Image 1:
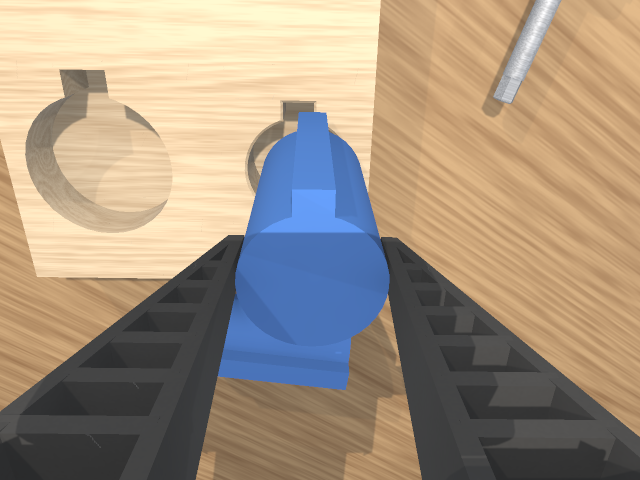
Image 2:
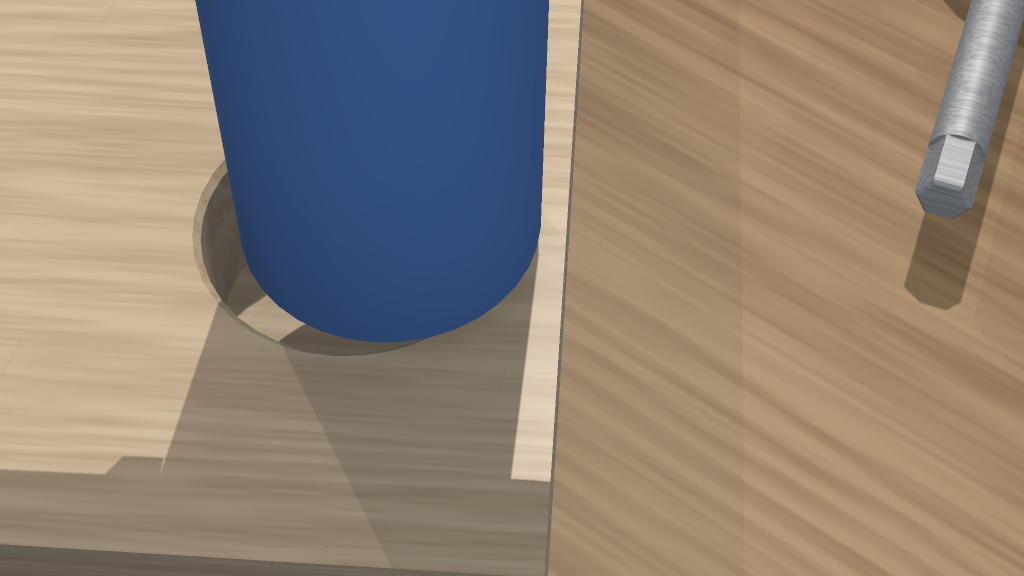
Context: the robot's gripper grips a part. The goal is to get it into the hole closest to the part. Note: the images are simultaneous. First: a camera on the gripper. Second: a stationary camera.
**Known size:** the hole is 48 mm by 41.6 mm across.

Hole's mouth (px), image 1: (298, 171)
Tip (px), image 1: (311, 178)
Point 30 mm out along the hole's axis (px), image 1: (295, 198)
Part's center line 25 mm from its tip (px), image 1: (311, 202)
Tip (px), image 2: (390, 218)
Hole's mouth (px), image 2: (353, 223)
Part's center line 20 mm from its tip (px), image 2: (383, 118)
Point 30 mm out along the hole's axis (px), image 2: (335, 70)
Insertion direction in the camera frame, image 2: [0.00, 0.59, 0.81]
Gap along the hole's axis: 3.6 mm
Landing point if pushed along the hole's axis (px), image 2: (392, 234)
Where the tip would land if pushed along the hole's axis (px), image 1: (311, 175)
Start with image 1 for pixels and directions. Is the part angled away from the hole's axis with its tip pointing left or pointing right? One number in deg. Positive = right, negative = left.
-0.6
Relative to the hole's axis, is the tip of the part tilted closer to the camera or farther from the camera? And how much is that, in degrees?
0.4° closer
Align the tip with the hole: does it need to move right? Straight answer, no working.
No
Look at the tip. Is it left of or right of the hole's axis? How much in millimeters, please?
5.5 mm right
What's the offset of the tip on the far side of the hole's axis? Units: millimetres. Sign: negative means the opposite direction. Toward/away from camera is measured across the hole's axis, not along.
1.4
